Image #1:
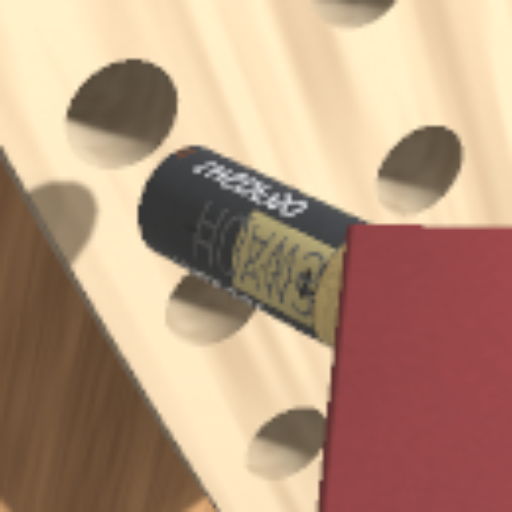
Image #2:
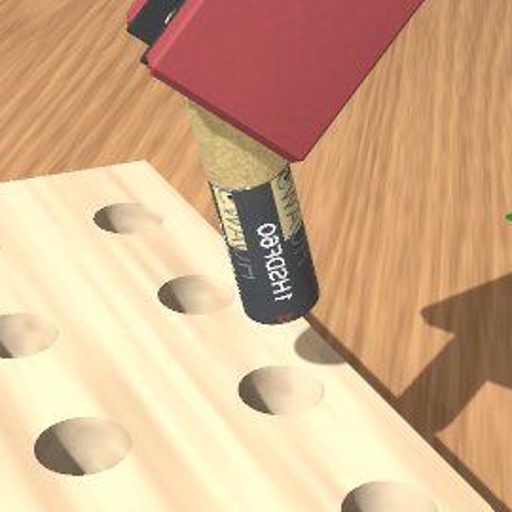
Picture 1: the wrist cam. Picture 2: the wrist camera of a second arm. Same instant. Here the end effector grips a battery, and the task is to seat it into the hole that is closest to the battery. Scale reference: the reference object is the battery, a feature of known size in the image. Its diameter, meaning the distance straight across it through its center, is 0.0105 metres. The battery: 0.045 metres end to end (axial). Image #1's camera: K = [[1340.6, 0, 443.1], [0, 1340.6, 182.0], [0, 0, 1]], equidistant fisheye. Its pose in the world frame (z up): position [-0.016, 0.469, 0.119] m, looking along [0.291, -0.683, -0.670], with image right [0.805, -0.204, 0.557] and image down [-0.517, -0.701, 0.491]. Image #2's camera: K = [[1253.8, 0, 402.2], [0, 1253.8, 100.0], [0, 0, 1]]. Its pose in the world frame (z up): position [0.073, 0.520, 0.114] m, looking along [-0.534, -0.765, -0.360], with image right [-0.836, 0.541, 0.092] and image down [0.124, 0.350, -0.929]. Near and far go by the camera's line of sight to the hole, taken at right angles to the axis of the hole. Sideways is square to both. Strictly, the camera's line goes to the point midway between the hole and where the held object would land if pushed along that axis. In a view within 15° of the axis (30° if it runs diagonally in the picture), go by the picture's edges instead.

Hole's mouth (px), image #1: (122, 115)
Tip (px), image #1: (180, 200)
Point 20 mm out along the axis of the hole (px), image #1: (211, 222)
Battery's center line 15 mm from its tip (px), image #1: (296, 258)
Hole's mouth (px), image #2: (281, 389)
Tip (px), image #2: (282, 300)
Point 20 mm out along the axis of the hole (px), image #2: (290, 261)
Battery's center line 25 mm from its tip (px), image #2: (242, 146)
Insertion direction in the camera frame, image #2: [-0.09, 0.93, 0.36]
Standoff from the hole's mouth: 13 mm
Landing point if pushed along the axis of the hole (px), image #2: (276, 380)
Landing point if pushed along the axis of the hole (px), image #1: (126, 134)
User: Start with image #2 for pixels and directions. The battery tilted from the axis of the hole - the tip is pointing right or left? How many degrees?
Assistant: Right, 14°
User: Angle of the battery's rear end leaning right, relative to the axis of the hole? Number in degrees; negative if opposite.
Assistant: -14
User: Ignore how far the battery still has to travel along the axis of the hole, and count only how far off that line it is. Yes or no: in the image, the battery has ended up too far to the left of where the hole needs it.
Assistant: Yes
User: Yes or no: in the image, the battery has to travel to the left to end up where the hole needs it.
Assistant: No
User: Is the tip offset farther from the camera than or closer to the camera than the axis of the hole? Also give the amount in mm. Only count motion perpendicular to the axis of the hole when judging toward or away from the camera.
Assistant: Farther, 2 mm
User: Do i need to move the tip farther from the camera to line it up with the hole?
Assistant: No
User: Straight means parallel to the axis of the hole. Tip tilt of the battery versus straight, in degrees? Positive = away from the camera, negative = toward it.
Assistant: +9°
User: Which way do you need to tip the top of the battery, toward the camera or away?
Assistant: away
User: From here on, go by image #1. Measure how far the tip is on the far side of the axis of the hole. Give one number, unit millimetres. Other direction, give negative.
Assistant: 2
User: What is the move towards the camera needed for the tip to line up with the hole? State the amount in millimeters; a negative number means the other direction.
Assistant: 2
